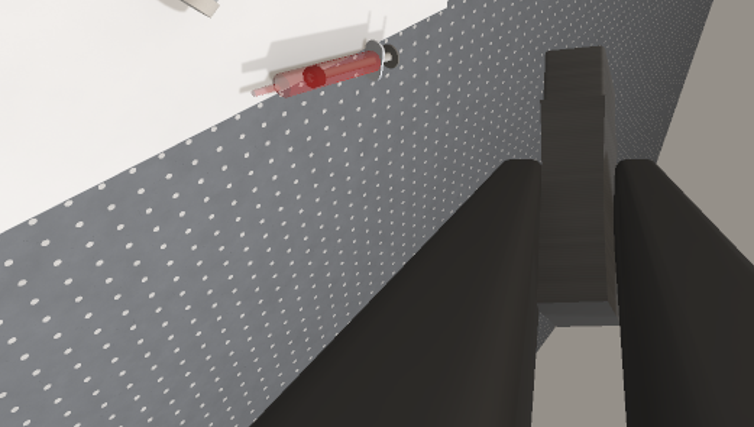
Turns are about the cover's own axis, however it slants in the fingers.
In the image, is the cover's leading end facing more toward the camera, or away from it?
away
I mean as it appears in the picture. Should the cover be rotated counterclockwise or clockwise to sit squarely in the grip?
clockwise
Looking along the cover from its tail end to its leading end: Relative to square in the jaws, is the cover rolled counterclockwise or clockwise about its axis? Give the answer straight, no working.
counterclockwise
